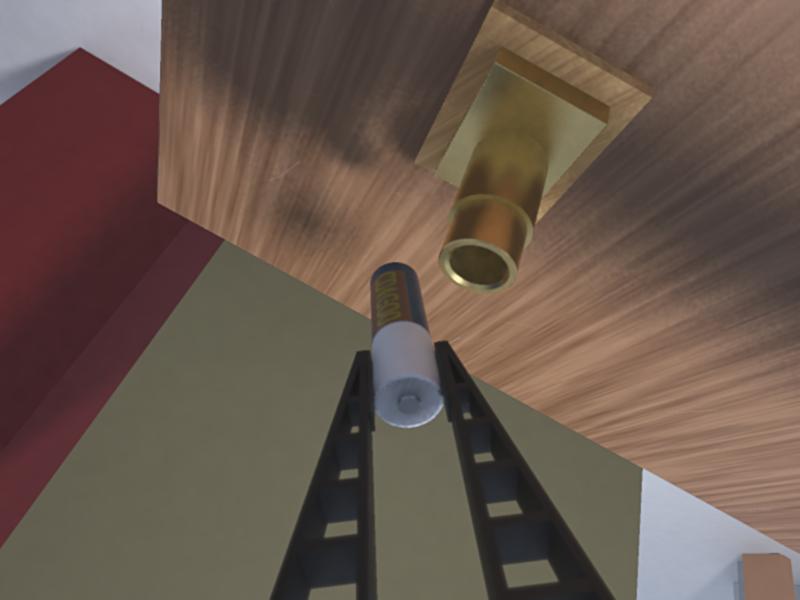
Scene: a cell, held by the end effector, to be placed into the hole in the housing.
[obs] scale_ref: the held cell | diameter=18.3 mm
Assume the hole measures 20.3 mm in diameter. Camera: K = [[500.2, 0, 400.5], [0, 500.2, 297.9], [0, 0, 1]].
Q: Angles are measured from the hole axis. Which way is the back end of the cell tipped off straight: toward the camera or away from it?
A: The back end is tipped toward the camera.
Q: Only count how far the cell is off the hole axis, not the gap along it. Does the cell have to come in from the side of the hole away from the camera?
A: Yes
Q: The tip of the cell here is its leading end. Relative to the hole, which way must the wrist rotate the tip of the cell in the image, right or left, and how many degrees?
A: Right, 16 degrees
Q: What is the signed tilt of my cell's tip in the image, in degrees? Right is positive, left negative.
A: -16°
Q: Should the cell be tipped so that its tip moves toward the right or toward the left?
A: Its tip should move toward the right.
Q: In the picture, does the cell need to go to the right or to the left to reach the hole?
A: It needs to go to the right.
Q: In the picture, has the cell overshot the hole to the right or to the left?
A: It has overshot to the left.
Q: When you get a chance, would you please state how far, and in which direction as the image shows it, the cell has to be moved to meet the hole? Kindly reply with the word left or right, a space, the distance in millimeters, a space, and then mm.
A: right 25.5 mm
